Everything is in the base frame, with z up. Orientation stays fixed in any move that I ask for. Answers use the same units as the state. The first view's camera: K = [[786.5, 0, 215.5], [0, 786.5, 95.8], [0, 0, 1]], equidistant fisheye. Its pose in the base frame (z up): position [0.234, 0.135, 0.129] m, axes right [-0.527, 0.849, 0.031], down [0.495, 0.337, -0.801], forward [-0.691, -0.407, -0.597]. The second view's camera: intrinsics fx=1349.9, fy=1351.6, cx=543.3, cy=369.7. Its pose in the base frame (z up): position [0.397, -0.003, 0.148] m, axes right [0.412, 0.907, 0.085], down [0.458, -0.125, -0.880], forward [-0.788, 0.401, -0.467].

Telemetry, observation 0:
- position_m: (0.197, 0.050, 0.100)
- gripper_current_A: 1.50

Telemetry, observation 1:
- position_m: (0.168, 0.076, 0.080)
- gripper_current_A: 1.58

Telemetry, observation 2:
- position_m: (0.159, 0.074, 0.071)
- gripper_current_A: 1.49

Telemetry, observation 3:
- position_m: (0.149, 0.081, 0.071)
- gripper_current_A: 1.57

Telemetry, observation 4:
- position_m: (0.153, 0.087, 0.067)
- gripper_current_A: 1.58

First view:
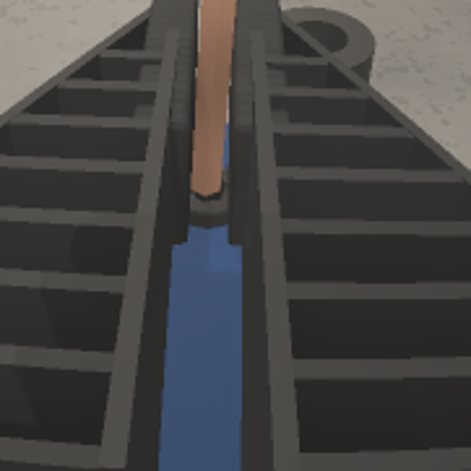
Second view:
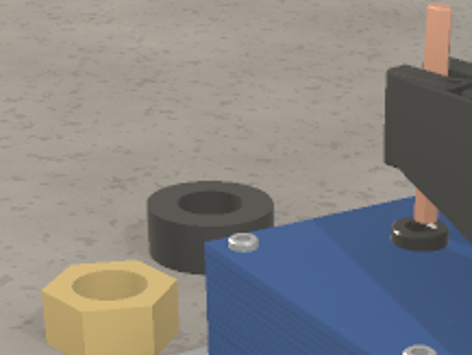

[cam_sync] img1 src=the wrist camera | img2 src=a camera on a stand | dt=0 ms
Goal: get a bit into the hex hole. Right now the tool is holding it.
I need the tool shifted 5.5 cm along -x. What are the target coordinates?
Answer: (0.098, 0.087, 0.067)
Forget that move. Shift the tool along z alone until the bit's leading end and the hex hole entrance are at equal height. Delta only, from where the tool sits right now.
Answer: (0.000, 0.000, -0.002)
